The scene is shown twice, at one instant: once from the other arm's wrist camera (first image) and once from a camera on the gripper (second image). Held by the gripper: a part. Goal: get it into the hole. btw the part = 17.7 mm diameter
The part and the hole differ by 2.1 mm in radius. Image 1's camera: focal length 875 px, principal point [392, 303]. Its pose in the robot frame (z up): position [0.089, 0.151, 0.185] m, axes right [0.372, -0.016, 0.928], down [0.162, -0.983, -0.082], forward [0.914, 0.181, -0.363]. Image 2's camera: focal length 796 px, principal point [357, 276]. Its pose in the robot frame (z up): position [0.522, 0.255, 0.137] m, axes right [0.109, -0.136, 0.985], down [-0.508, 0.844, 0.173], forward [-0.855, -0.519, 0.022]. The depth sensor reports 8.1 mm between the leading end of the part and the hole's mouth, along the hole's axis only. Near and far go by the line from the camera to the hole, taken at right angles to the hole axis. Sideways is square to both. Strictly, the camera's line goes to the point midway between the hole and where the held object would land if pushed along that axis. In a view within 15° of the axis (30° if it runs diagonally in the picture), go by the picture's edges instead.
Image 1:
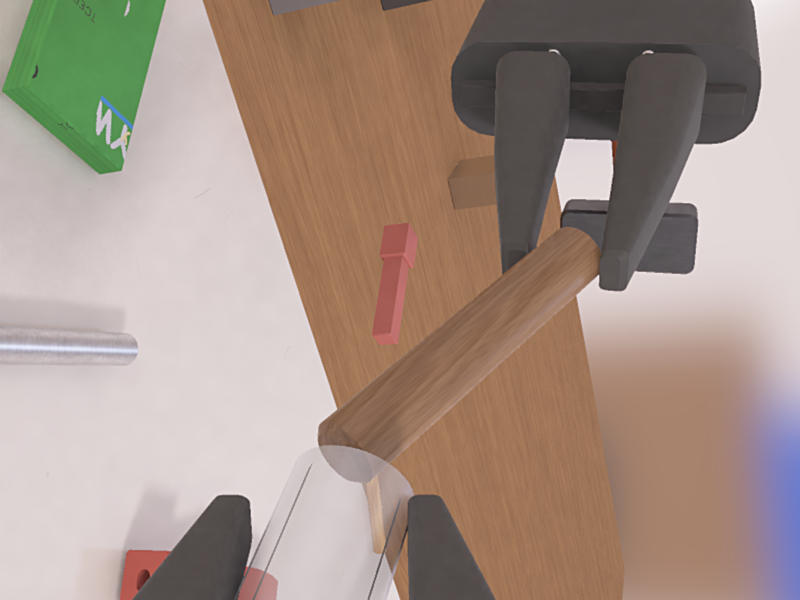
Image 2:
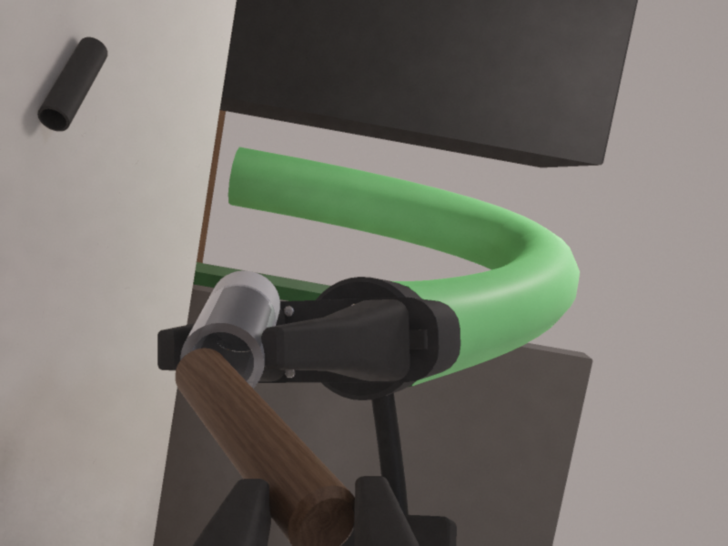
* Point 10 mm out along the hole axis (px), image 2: [217, 374]
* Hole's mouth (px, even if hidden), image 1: [353, 488]
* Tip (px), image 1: [338, 457]

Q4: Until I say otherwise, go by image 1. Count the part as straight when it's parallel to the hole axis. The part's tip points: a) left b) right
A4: a

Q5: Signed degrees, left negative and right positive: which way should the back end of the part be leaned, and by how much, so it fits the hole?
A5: -26°
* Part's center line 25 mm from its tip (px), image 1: [410, 396]
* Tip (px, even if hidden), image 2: [199, 371]
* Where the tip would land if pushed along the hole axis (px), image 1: [327, 485]
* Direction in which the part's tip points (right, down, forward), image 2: [-0.46, -0.25, 0.85]

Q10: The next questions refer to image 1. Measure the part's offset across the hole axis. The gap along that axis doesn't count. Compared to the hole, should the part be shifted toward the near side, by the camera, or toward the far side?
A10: Toward the near side, 2 mm.
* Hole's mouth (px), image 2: [222, 361]
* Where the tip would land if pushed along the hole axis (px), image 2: [204, 361]

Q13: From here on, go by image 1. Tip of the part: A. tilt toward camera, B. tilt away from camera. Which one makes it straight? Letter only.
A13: A

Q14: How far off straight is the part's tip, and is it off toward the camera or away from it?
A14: 10°, away from the camera

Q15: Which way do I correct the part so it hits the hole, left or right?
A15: right

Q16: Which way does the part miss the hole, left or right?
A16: left

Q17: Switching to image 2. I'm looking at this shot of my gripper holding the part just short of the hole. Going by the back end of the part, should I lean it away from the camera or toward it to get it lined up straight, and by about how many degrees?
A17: Away from the camera, 13°

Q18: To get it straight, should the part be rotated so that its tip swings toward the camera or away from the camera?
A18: Toward the camera
